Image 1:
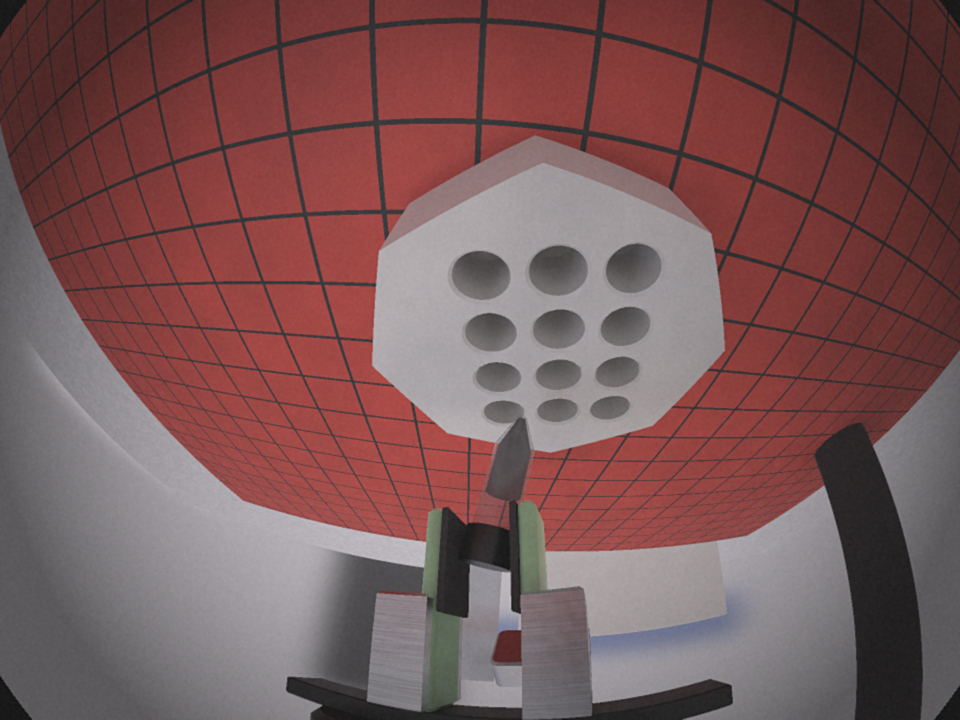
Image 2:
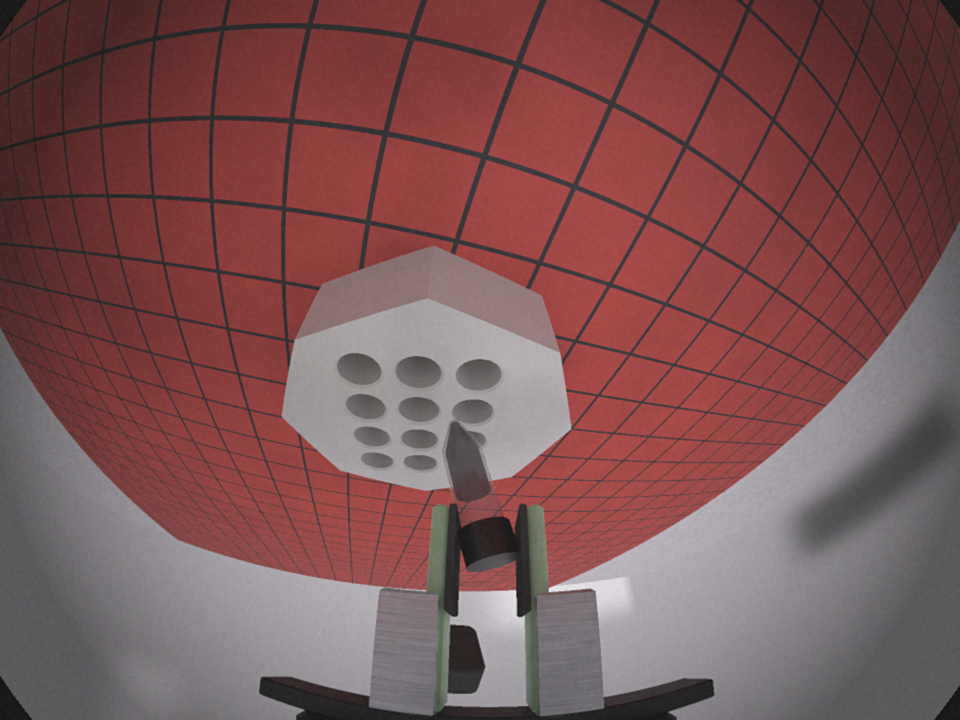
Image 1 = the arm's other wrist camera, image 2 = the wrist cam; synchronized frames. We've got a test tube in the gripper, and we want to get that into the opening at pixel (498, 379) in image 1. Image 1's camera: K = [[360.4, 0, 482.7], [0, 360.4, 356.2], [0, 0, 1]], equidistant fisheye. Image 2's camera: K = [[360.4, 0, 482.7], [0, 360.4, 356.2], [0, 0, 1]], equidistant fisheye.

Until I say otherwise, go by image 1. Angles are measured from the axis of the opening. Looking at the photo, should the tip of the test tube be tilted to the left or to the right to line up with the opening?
To the left.
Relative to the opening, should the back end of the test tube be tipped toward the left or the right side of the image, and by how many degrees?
Toward the right side, 11 degrees
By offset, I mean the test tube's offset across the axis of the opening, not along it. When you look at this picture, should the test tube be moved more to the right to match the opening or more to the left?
left
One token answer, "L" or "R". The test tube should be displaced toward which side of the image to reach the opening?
L
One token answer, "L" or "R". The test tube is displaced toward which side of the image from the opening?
R
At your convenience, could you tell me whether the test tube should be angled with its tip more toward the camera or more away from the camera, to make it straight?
Away
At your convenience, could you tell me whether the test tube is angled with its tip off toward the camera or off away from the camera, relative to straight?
Toward
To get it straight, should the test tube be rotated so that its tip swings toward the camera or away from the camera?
Away from the camera
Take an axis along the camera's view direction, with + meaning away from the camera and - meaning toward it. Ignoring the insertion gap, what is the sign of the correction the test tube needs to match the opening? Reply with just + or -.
-
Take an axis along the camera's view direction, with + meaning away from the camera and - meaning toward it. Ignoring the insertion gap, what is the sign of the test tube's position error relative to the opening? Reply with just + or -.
+
